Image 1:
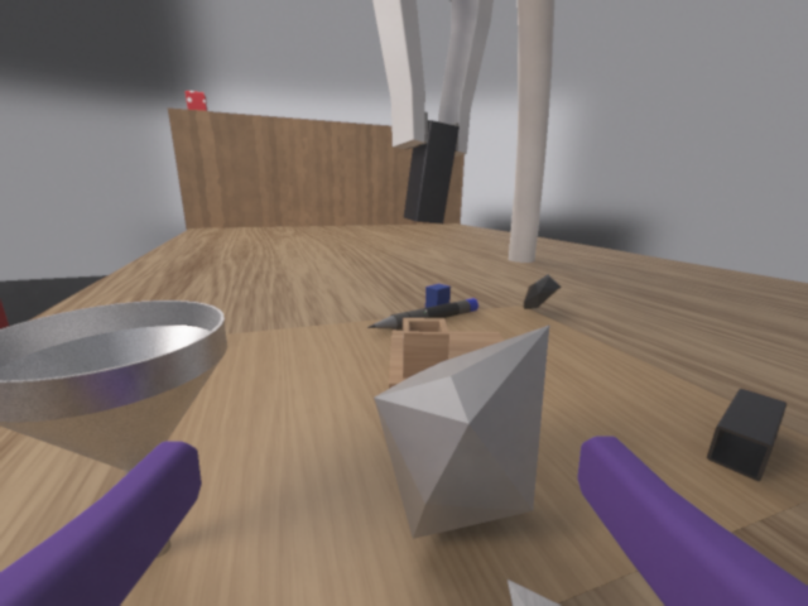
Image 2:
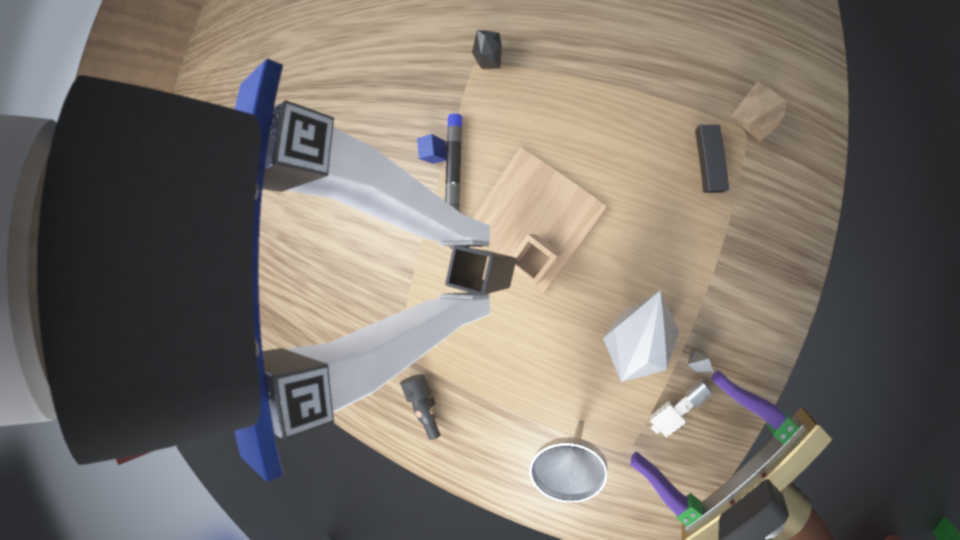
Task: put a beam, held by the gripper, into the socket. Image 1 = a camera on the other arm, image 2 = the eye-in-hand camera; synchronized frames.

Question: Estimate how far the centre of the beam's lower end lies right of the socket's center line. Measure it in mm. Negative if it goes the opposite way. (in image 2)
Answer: -4

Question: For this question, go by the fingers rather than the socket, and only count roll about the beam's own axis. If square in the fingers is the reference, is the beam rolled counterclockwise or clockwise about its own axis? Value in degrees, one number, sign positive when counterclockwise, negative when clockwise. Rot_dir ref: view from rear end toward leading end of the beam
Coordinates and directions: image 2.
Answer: -13.5

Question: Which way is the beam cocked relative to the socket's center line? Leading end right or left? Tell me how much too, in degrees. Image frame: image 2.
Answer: left, 4.4°

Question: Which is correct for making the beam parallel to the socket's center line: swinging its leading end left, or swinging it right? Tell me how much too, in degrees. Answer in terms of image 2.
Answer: right, 4.4°

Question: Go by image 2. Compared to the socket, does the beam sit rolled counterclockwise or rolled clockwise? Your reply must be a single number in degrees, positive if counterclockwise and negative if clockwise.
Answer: 24.4

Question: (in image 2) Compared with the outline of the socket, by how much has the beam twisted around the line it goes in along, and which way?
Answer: Anticlockwise, 24.4°.

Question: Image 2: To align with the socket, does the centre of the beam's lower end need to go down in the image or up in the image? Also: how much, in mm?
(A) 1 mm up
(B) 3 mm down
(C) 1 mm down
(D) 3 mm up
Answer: A

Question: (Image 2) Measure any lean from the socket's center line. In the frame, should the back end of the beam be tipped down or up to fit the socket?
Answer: down

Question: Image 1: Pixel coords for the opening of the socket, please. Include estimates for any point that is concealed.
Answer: (425, 325)

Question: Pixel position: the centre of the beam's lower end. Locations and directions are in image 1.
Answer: (422, 221)

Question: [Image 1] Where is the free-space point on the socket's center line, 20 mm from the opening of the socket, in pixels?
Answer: (426, 297)

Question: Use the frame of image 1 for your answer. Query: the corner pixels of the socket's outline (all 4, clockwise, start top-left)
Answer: (409, 320), (439, 320), (442, 331), (409, 331)

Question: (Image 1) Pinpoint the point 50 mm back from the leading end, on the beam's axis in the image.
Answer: (435, 136)

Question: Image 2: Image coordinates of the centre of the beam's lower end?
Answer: (498, 269)

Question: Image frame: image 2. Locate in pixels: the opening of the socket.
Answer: (531, 259)

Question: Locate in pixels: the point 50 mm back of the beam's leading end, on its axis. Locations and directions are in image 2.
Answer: (472, 270)

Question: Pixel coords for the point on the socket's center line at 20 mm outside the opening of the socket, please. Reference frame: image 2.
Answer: (525, 261)

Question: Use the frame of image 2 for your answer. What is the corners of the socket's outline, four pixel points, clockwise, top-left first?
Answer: (528, 241), (549, 257), (533, 278), (513, 262)

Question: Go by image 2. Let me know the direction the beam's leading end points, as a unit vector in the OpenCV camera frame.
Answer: [0.30, -0.01, 0.95]

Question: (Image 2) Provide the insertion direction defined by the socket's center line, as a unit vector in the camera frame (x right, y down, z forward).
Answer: [0.37, -0.10, 0.92]

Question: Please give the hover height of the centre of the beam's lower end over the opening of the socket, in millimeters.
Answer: 70 mm

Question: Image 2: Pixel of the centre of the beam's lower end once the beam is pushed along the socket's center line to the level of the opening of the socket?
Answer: (525, 261)

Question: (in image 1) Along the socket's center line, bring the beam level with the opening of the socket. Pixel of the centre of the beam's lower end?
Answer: (419, 324)

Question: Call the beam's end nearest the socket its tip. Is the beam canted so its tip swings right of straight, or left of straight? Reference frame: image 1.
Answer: Left

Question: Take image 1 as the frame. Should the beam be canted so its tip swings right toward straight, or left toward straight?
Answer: Right

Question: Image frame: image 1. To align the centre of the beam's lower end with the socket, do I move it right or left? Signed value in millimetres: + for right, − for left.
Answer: 4

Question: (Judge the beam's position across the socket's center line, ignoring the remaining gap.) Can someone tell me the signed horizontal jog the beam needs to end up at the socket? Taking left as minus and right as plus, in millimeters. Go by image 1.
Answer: +4 mm
